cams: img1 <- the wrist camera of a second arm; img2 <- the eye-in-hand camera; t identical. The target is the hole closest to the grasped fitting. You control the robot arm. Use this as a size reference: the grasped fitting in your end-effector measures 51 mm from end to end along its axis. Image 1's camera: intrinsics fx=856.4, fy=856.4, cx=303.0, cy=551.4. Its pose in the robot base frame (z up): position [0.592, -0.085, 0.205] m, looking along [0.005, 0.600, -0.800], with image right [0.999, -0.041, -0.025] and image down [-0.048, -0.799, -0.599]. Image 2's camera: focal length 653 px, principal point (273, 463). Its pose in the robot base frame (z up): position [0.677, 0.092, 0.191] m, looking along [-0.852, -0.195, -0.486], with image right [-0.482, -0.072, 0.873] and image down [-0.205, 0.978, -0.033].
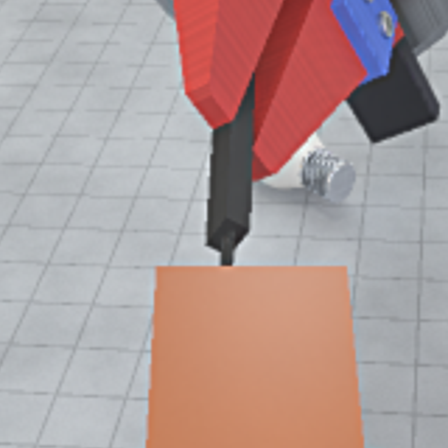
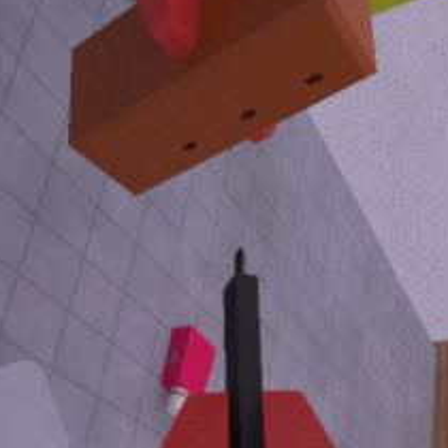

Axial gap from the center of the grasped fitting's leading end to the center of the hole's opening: 29 mm
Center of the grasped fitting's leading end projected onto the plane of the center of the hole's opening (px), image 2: (234, 125)
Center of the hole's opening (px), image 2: (247, 115)
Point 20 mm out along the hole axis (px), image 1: (228, 295)
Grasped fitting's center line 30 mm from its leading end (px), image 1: (232, 141)
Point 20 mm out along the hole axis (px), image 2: (251, 202)
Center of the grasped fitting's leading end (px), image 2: (239, 252)
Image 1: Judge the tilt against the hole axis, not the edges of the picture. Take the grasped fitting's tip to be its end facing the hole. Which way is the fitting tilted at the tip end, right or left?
Left
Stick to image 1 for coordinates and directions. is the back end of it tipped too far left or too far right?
right
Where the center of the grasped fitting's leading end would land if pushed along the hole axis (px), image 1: (226, 421)
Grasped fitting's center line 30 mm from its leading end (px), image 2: (244, 397)
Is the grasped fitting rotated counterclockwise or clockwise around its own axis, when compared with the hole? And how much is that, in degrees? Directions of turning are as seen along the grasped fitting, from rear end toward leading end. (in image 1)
Hard to tell from this view: somewhere between 10.0 degrees counterclockwise and 41.0 degrees counterclockwise. A closer look or another angle would help.
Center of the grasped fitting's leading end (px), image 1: (226, 269)
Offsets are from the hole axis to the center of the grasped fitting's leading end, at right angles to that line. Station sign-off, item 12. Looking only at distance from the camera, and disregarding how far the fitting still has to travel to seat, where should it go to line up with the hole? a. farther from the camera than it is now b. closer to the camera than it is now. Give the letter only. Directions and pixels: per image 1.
b
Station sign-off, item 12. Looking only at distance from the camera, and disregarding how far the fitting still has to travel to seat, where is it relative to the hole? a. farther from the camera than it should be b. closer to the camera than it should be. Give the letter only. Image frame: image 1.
a
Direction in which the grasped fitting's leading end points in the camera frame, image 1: [0.01, 0.88, -0.47]
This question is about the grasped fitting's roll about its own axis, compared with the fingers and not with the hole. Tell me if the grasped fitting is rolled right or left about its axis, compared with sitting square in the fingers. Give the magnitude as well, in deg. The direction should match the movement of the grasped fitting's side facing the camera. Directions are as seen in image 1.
Unclear from this view: probably between 48.0 degrees left and 18.0 degrees left. I'd look again from closer, or from another side.
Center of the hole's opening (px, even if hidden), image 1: (229, 404)
